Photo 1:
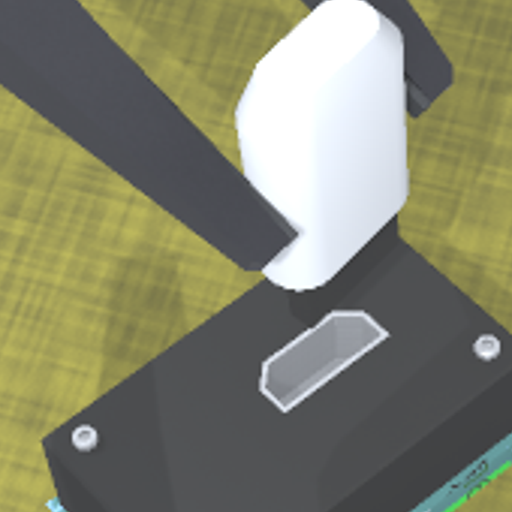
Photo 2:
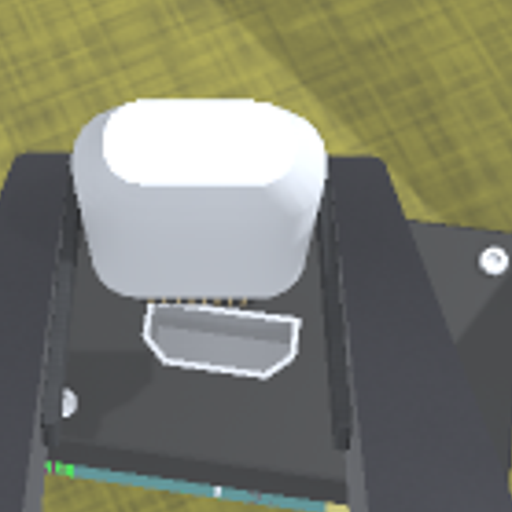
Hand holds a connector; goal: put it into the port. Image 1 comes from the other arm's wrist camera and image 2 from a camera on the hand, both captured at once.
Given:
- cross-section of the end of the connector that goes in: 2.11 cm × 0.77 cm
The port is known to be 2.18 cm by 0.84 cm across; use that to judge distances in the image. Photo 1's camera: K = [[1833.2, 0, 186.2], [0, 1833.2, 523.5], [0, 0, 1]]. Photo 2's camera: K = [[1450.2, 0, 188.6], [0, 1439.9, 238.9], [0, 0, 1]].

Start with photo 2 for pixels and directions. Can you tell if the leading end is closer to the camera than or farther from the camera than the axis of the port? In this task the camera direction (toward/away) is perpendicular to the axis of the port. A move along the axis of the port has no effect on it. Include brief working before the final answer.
Photo 2: leading end at [197, 278], port at [219, 339]
Photo 1: leading end at [338, 274], port at [317, 355]
Let g be the gap along the axis, d the offset away from photo 2's camera, and s the offset to the right in photo 2
s ≈ -2.3 mm
In photo 2 it looks 8.7 mm out along the axis: 0.26 g + 0.97 d + 0.02 s = 8.7
In photo 1 it looks 12.6 mm out along the axis: 0.56 g - 0.5 d - 0.66 s = 12.6
Solving: g = 22.5 mm, d = 3.0 mm
Answer: Farther
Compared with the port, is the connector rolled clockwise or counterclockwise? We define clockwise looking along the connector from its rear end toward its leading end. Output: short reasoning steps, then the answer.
Across its leading end, its midline runs from [122, 277] to [273, 279]
Matched to the port, that would run from [123, 267] to [273, 289]
So it's rolled about 8° counterclockwise
Answer: Counterclockwise
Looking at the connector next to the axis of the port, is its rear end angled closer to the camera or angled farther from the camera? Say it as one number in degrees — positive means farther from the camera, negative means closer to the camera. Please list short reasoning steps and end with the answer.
If it were straight, the connector would be seen about 17° from end-on
It's seen about 16° from end-on
Its rear end leans 17 - 16 = 1° closer to the camera, so its leading end points farther from the camera
Answer: -1
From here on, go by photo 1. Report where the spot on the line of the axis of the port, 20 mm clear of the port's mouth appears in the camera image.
[314, 285]
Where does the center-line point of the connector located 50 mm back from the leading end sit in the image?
[317, 58]
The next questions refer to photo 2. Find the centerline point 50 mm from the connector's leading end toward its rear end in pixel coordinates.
[199, 149]
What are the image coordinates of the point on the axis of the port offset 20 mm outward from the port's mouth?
[216, 303]
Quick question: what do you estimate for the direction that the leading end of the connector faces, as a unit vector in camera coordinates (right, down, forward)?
[0.00, 0.30, 0.95]
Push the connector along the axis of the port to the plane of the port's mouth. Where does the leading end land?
[203, 321]
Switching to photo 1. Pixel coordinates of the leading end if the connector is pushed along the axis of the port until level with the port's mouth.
[340, 354]
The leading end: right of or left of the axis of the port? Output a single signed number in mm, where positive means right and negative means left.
3.8
